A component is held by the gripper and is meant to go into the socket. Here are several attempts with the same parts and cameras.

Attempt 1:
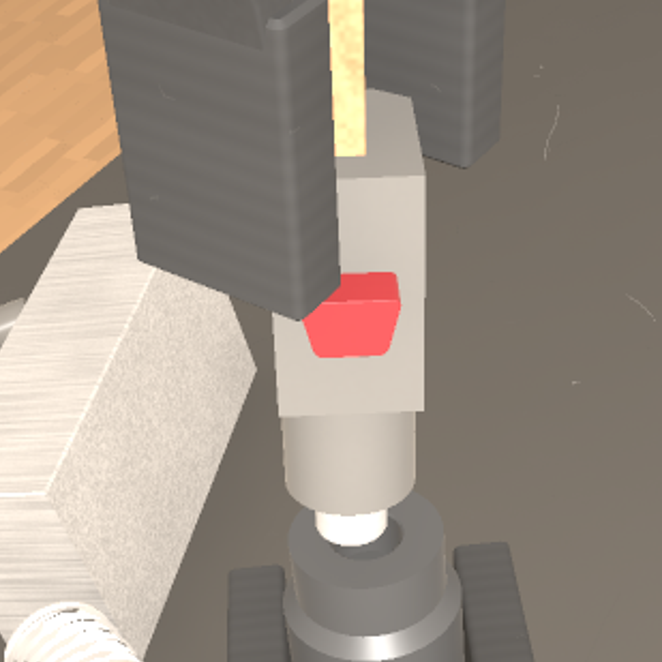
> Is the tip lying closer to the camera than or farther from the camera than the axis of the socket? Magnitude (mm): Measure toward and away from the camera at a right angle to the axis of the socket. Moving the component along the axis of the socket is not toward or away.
1 mm closer
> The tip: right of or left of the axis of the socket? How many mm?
1 mm left
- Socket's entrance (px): (365,533)
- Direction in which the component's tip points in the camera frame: [0.02, 0.77, 0.64]

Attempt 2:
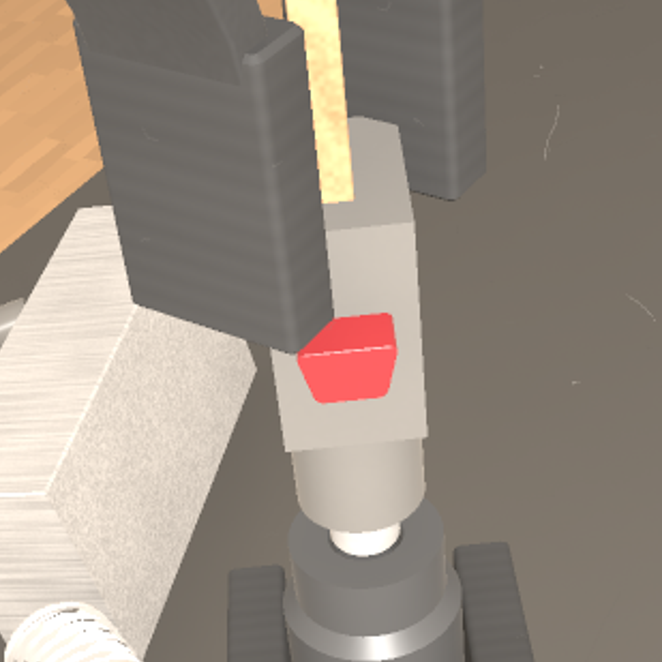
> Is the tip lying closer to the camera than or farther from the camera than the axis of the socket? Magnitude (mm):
0 mm
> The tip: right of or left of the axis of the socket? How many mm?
0 mm
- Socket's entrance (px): (365,533)
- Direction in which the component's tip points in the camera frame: [0.08, 0.71, 0.70]

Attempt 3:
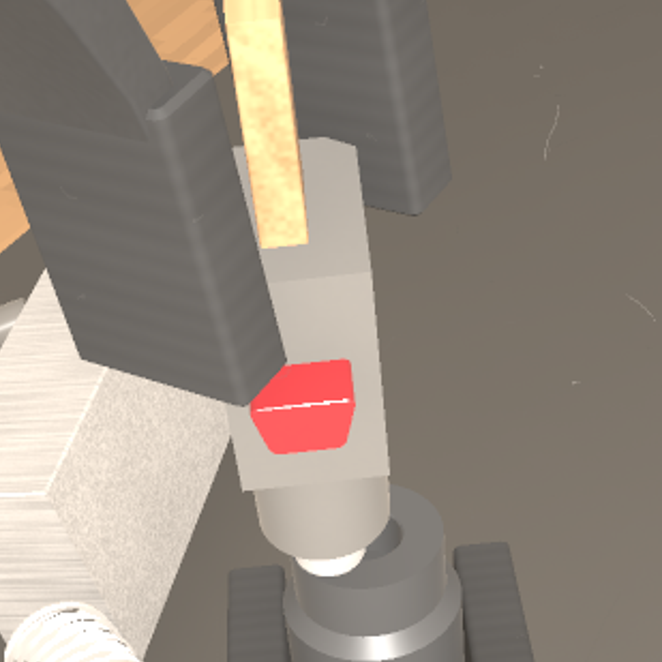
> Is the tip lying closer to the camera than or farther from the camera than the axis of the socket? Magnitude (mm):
4 mm closer
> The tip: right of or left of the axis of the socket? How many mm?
4 mm left
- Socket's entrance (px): (365,533)
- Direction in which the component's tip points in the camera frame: [0.09, 0.64, 0.77]

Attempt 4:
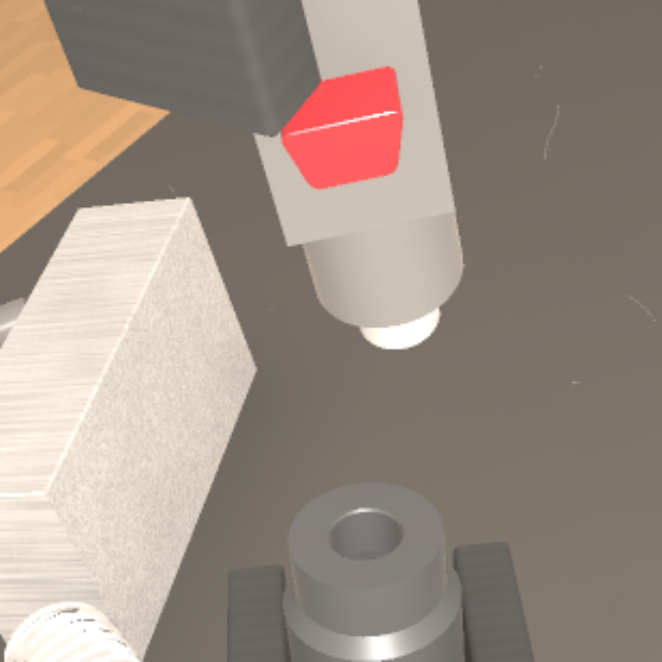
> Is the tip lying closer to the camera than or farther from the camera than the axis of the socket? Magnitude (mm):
3 mm closer
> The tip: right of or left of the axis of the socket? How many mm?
5 mm right
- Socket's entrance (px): (365,533)
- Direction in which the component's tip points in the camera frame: [0.19, 0.56, 0.81]

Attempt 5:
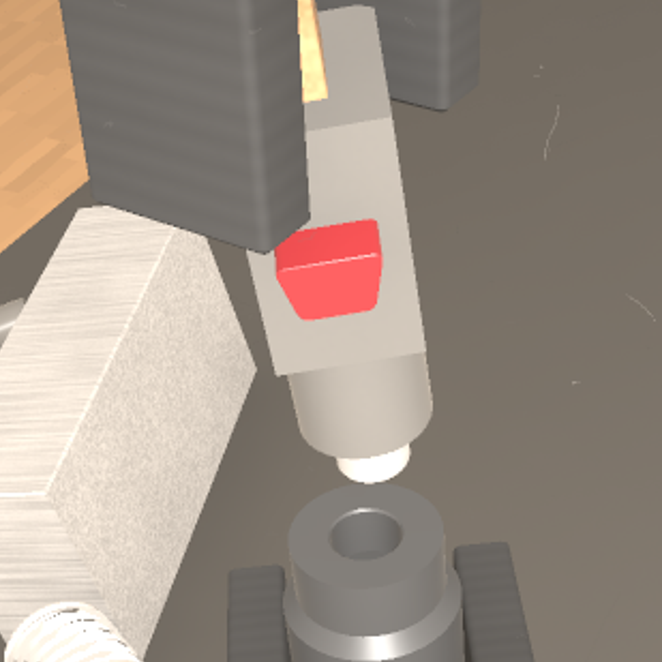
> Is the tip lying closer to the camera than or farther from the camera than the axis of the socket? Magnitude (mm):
1 mm closer
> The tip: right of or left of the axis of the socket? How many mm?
2 mm right
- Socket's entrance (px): (365,533)
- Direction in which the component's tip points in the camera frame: [0.15, 0.67, 0.73]
